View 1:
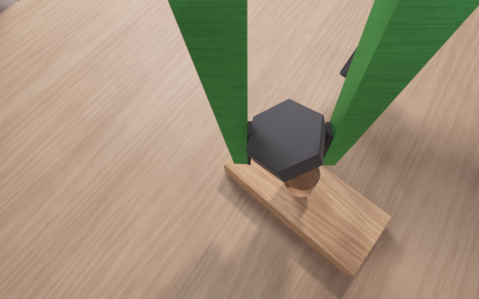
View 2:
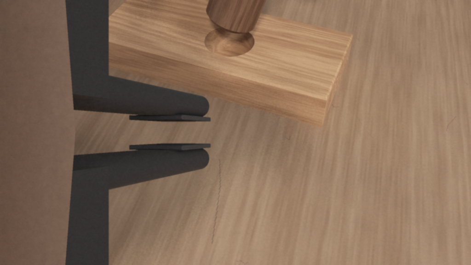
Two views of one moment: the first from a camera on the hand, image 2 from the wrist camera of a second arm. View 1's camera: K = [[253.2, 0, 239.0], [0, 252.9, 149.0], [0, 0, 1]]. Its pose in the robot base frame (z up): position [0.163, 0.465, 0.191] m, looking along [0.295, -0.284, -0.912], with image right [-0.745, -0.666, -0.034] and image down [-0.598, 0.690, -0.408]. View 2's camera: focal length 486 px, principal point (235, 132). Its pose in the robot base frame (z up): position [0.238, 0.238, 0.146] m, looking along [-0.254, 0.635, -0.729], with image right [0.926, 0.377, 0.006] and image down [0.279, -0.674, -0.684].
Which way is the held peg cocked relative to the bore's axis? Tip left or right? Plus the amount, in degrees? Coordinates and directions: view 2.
left, 19°

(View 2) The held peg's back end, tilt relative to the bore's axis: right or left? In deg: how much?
right, 19°

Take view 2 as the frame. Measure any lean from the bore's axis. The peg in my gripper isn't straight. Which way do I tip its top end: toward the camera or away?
Toward the camera.

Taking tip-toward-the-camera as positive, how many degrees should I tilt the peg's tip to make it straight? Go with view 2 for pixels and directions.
-5 degrees

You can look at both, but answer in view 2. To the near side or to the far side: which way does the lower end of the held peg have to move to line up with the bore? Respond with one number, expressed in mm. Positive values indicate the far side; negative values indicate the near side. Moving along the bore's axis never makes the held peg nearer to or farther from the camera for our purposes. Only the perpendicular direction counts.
1.0
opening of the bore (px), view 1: (300, 181)
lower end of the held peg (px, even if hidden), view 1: (303, 175)
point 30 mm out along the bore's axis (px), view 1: (309, 166)
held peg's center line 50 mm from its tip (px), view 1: (288, 143)
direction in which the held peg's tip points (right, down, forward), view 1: [0.37, 0.41, 0.84]
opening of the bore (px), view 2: (229, 41)
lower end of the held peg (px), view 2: (229, 21)
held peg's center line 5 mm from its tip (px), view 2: (233, 11)
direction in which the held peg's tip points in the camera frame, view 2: [-0.33, 0.70, 0.63]
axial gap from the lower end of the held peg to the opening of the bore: 11.0 mm
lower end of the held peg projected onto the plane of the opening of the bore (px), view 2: (229, 42)
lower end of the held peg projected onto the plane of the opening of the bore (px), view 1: (300, 180)

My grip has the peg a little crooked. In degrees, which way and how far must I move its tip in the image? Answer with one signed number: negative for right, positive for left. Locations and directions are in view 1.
20°

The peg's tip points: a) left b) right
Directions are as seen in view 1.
b

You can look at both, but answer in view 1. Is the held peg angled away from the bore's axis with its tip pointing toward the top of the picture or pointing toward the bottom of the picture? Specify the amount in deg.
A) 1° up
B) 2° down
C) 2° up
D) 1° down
B

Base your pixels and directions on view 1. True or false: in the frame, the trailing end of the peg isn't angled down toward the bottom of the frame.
True
